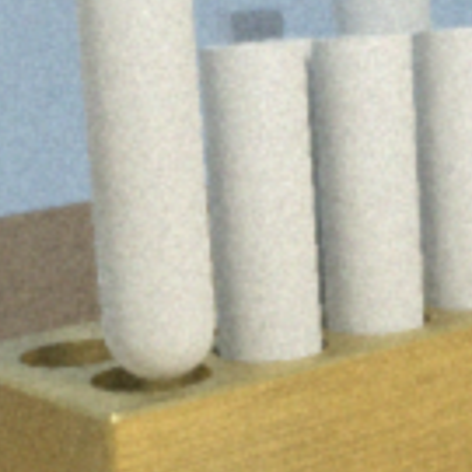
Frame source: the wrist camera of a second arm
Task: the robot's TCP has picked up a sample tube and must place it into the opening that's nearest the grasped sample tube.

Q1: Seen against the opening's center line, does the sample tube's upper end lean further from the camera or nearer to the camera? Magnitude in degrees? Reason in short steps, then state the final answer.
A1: If it were straight, the sample tube would be seen about 75° from end-on
It's seen about 76° from end-on
Its upper end leans 76 - 75 = 1° further from the camera, so its leading end points nearer to the camera
=> 1 degree further
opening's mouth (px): [151, 376]
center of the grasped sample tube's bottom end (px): [162, 377]
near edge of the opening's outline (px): [152, 392]
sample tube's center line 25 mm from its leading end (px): [153, 251]
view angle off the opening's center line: 75 degrees
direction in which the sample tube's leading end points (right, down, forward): [0.06, 0.99, 0.15]
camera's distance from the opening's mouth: 27.5 cm
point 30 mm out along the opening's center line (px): [139, 228]
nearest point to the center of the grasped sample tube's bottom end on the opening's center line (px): [151, 370]
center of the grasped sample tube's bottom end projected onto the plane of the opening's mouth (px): [163, 383]
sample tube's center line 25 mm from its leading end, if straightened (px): [153, 251]
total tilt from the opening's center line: 0 degrees
